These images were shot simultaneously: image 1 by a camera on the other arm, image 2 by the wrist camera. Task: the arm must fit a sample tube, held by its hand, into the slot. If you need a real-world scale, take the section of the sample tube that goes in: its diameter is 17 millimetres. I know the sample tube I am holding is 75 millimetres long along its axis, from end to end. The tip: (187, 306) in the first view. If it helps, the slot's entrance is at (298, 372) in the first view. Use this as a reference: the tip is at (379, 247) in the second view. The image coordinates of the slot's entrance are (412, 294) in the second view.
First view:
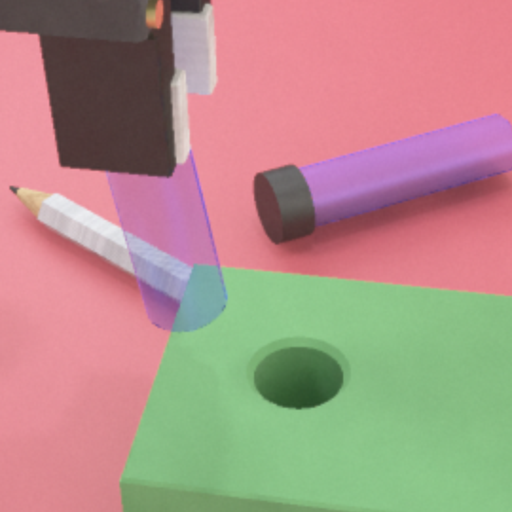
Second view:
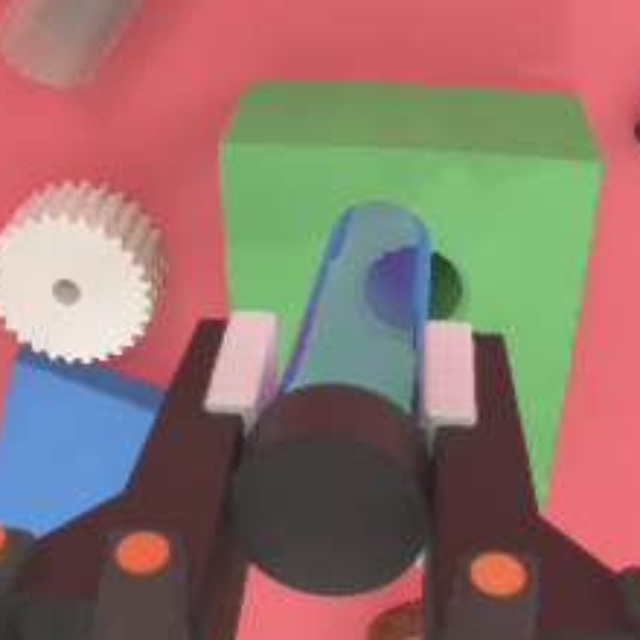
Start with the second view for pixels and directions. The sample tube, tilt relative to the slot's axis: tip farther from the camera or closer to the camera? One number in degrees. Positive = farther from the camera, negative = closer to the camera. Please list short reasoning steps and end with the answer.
If it were straight, the sample tube would be seen about 30° from end-on
It's seen about 21° from end-on
Its back end leans 30 - 21 = 9° closer to the camera, so its tip points farther from the camera
Answer: 9

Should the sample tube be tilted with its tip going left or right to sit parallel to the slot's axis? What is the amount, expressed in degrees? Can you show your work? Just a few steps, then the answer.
Tip at (379, 247)
50 mm back along its center line: (350, 396)
If it were straight, that would be at (361, 445)
The difference has a component of 13.0 px left
At about 8.18 px/mm, that's 13.0 / 8.18 = 1.6 mm
Its back end leans asin(1.6 / 50) = 2° that way, so its tip points right
Answer: Left, 2°

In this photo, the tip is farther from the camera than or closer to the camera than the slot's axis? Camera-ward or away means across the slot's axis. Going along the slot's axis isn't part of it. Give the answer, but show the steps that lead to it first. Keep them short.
The second view: tip at (379, 247), slot at (412, 294)
The first view: tip at (187, 306), slot at (298, 372)
Let g be the gap along the axis, d the offset away from the second view's camera, and s the offset to the right in the second view
s ≈ -6.3 mm
In the second view it looks -7.7 mm out along the axis: 0.53 g + 0.85 d + 0.03 s = -7.7
In the first view it looks 13.5 mm out along the axis: 0.72 g - 0.13 d + 0.68 s = 13.5
Solving: g = 20.8 mm, d = -21.8 mm
Answer: Closer
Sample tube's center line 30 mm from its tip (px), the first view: (157, 192)
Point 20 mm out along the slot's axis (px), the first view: (297, 302)
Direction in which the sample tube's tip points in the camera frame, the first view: [0.17, 0.76, 0.63]
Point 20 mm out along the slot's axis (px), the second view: (410, 354)
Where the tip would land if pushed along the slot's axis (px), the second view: (385, 191)
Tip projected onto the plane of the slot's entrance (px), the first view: (193, 379)
